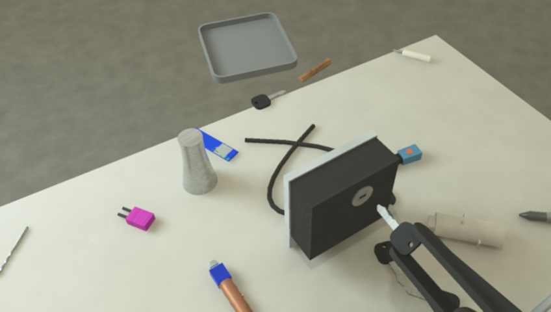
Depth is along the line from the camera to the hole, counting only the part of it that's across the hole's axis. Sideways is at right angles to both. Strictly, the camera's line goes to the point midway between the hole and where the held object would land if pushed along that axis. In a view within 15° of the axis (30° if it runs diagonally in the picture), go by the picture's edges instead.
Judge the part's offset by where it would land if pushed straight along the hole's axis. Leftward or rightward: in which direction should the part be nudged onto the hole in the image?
Leftward

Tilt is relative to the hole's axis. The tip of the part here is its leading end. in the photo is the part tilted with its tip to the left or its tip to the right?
right

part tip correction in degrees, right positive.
-4

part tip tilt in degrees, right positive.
4

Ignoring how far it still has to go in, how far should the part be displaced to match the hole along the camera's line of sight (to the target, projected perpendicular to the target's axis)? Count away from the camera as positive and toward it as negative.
+7 mm

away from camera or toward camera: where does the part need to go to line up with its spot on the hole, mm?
away from camera, 7 mm
